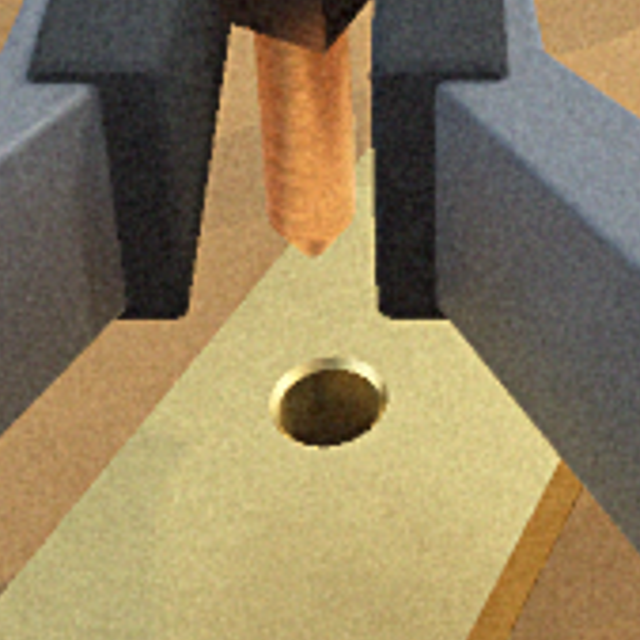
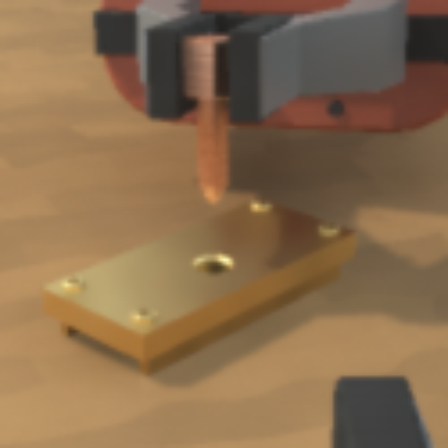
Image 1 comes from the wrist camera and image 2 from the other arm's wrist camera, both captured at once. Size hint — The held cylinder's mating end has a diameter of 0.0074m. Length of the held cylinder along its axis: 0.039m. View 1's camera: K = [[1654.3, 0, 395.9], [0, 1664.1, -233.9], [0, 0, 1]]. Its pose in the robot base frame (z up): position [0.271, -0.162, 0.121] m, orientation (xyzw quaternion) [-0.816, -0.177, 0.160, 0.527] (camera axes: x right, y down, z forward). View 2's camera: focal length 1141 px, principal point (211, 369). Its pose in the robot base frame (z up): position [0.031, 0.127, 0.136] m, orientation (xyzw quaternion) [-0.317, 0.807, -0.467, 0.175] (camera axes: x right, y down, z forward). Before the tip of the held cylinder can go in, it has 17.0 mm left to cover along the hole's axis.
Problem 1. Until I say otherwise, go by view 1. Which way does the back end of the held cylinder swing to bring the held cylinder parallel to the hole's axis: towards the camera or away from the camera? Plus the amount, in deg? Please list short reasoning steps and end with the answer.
If it were straight, the held cylinder would be seen about 51° from end-on
It's seen about 44° from end-on
Its back end leans 51 - 44 = 7° towards the camera, so its lower end points away from the camera
=> 7° away

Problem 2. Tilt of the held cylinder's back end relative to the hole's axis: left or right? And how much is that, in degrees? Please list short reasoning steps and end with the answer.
Lower end at (313, 247)
20 mm back along its center line: (303, 59)
If it were straight, that would be at (289, 42)
The difference has a component of 11.7 px right
At about 12.85 px/mm, that's 11.7 / 12.85 = 0.9 mm
Its back end leans asin(0.9 / 20) = 3° that way, so its lower end points left
=> 3° right

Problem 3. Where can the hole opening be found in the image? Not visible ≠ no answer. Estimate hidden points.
(328, 400)

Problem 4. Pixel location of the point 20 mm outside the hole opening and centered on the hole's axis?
(306, 215)

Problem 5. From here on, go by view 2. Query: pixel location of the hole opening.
(213, 264)

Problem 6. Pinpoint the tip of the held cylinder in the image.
(213, 201)

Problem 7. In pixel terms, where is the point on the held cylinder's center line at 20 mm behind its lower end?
(212, 119)

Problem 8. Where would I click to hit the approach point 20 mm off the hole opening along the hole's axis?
(214, 190)

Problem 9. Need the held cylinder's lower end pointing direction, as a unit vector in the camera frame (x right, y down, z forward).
[0.01, 0.92, 0.39]

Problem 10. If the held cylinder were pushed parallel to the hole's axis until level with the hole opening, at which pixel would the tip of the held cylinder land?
(212, 263)

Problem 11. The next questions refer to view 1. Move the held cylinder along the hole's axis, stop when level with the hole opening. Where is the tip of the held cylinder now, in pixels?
(331, 404)
